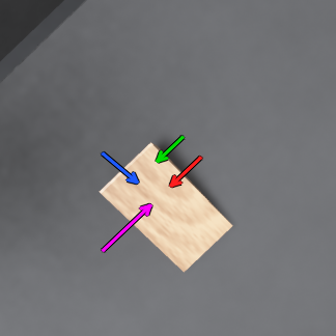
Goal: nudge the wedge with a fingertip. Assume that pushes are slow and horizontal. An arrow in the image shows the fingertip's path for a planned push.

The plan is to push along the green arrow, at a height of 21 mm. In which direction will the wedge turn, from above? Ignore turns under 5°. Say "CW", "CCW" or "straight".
CCW
